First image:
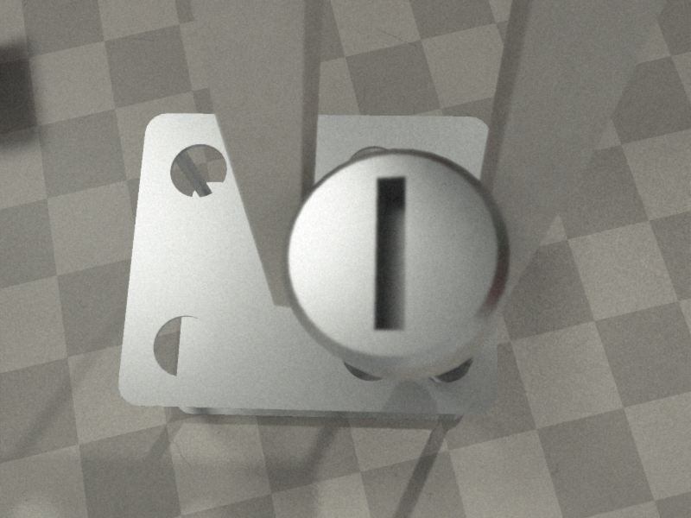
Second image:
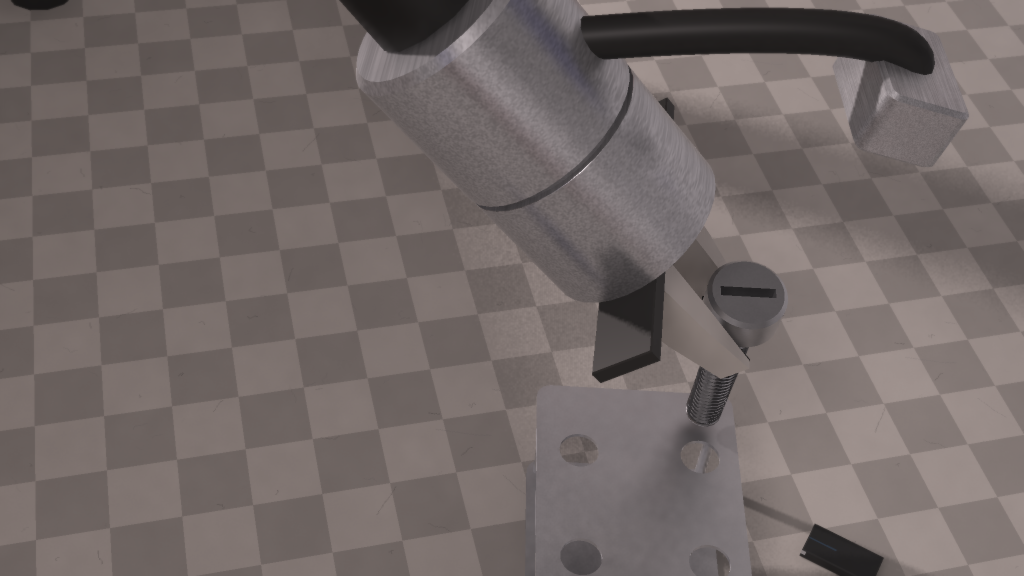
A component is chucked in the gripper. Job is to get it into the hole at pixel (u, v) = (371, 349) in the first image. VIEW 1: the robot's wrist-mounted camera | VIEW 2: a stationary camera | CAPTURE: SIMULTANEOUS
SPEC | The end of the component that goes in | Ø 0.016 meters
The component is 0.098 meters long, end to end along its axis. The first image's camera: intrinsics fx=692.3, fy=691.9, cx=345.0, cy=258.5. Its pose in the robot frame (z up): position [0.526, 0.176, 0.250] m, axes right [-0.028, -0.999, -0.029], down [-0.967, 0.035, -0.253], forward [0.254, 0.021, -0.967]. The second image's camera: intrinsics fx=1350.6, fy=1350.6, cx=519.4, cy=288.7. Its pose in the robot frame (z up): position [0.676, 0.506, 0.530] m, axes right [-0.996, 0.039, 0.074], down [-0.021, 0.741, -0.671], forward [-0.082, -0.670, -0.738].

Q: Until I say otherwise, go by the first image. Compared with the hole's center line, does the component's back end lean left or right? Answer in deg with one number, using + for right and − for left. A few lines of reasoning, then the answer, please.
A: Bottom at [444, 353]
50 mm back along its center line: [425, 318]
If it were straight, that would be at [472, 321]
The difference has a component of 45.7 px left
At about 5.17 px/mm, that's 45.7 / 5.17 = 8.8 mm
Its back end leans asin(8.8 / 50) = 10° that way, so its bottom points right
Answer: -10

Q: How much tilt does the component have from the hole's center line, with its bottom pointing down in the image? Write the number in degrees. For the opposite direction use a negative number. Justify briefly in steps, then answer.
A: Bottom at [444, 353]
50 mm back along its center line: [425, 318]
If it were straight, that would be at [472, 321]
The difference has a component of 4.2 px up in the image
At about 5.1 px/mm, that's 4.2 / 5.1 = 0.8 mm
Its back end leans asin(0.8 / 50) = 1° that way, so its bottom points down in the image
Answer: 1

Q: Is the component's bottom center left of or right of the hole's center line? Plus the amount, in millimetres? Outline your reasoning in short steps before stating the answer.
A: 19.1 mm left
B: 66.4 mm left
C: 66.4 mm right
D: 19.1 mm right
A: Bottom at [444, 353], hole at [371, 349]
Gap along the axis ≈ 7.3 mm
Pushed straight in, it lands at [441, 356]
Its miss has a component of 69.6 px right
Scale that way ≈ 3.65 px/mm
Offset = 69.6 / 3.65 = 19.1 mm
Answer: D

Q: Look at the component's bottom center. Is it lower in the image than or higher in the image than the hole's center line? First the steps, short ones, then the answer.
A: Bottom at [444, 353], hole at [371, 349]
Gap along the axis ≈ 7.3 mm
Pushed straight in, it lands at [441, 356]
Its miss has a component of 6.9 px down in the image
Scale that way ≈ 3.65 px/mm
Offset = 6.9 / 3.65 = 1.9 mm
Answer: Lower
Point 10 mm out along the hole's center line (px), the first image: [371, 345]
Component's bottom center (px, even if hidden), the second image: [703, 411]
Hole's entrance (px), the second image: [700, 456]
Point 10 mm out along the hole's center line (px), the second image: [704, 443]
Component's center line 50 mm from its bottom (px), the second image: [724, 354]
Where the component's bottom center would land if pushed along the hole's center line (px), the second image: [700, 421]

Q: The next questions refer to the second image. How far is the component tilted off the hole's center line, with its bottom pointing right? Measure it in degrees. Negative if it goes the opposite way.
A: -2

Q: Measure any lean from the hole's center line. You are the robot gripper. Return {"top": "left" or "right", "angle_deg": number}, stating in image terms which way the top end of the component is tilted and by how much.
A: {"top": "right", "angle_deg": 2}
